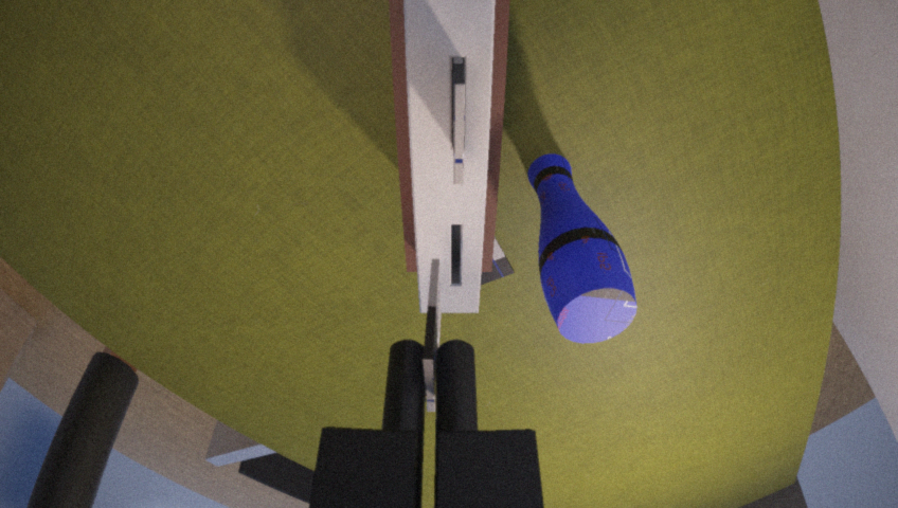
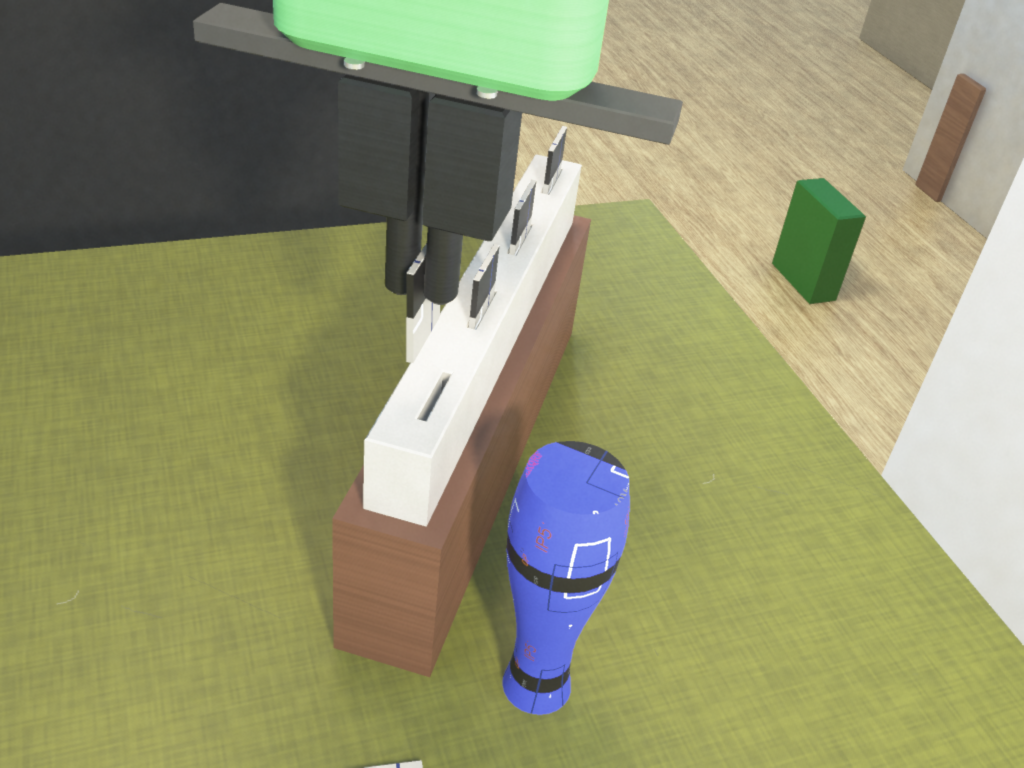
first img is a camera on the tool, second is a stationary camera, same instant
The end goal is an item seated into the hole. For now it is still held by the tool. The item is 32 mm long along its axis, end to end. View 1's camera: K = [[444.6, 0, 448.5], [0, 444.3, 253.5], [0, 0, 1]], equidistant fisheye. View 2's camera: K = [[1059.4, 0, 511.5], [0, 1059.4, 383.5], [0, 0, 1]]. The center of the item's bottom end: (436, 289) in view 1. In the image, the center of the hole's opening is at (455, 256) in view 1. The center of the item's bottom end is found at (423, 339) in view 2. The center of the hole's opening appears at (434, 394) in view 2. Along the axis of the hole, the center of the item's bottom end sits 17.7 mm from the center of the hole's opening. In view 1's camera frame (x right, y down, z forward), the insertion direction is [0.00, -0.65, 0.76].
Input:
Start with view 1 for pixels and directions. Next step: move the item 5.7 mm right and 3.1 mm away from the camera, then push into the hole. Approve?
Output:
Yes. It's already straight, so go ahead.
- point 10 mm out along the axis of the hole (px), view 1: (456, 278)
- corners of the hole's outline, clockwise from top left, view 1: (451, 225), (461, 225), (460, 284), (451, 284)
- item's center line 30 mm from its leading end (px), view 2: (424, 256)
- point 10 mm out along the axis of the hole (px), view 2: (436, 369)
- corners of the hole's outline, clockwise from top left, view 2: (443, 370), (451, 372), (425, 420), (416, 417)
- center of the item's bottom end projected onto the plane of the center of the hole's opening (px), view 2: (420, 384)
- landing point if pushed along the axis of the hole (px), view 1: (437, 249)
